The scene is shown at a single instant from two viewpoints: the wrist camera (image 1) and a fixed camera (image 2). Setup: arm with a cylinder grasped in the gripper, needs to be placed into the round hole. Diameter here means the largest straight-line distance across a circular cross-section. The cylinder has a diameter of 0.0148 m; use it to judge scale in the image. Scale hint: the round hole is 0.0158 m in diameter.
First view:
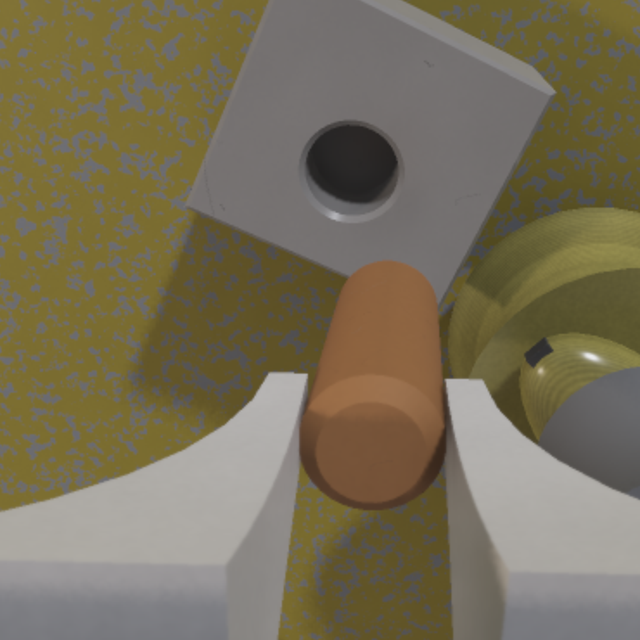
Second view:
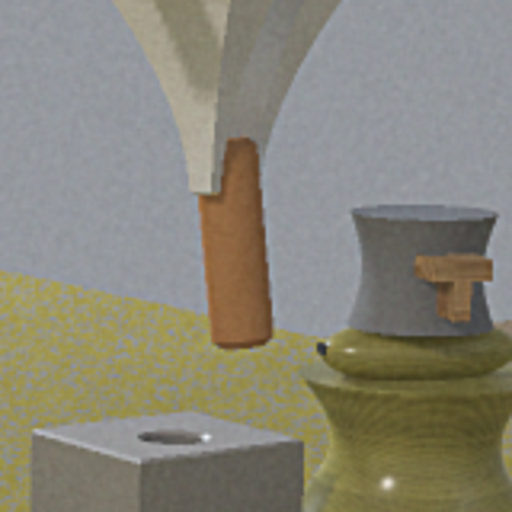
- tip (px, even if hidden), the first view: (388, 304)
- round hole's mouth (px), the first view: (351, 172)
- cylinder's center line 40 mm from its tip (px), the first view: (375, 416)
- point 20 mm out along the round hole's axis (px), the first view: (345, 208)
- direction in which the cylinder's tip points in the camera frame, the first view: [-0.01, -0.26, 0.96]
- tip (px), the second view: (243, 346)
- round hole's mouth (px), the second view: (174, 437)
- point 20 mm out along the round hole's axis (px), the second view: (176, 354)
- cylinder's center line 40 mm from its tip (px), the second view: (228, 176)
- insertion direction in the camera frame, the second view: [0.00, 0.98, 0.20]
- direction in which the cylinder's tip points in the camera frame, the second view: [0.11, 0.98, 0.15]
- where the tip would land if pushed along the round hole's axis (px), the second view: (240, 439)
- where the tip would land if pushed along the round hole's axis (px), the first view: (389, 252)
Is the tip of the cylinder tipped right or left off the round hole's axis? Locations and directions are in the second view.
right
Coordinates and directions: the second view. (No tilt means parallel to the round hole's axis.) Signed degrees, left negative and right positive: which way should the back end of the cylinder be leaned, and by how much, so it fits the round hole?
+6°
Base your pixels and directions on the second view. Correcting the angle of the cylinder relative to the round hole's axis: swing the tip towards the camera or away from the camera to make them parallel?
away
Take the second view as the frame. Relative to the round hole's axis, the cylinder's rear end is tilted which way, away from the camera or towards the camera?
away
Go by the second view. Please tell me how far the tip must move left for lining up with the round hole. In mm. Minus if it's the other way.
+15.6
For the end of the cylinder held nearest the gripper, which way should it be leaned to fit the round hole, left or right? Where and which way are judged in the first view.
right
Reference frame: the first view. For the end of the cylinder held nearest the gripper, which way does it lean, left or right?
left
